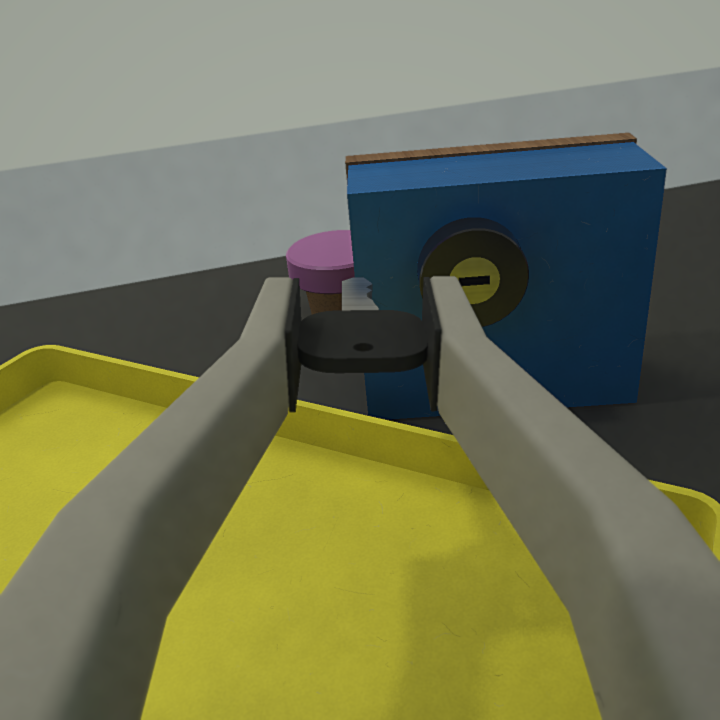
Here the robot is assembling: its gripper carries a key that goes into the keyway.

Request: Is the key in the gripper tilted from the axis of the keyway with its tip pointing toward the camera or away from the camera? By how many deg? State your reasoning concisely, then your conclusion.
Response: If it were straight, the key would be seen about 24° from end-on
It's seen about 18° from end-on
Its rear end leans 24 - 18 = 6° toward the camera, so its tip points away from the camera
Final answer: Away, 6 degrees

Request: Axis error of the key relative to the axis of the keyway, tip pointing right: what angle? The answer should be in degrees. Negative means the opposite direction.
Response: -3

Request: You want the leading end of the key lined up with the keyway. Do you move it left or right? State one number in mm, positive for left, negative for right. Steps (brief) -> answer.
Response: Tip at (358, 281), keyway at (474, 280)
Gap along the axis ≈ 19.6 mm
Pushed straight in, it lands at (358, 250)
Its miss has a component of 109.3 px left
Scale that way ≈ 3.69 px/mm
Offset = 109.3 / 3.69 = 29.6 mm
Final answer: -29.6

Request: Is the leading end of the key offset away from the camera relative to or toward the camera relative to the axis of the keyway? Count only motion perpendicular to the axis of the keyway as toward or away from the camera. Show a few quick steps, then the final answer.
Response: Tip at (358, 281), keyway at (474, 280)
Gap along the axis ≈ 19.6 mm
Pushed straight in, it lands at (358, 250)
Its miss has a component of 48.9 px toward the camera
Scale that way ≈ 3.39 px/mm
Offset = 48.9 / 3.39 = 14.4 mm
Final answer: Toward

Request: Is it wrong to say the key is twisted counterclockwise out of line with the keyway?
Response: Yes

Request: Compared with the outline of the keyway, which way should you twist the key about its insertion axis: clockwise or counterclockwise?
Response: Twist it counterclockwise.
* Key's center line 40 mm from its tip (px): (362, 345)
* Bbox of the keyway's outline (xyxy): [458, 275, 490, 286]
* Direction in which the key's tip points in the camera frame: [-0.03, -0.41, 0.91]
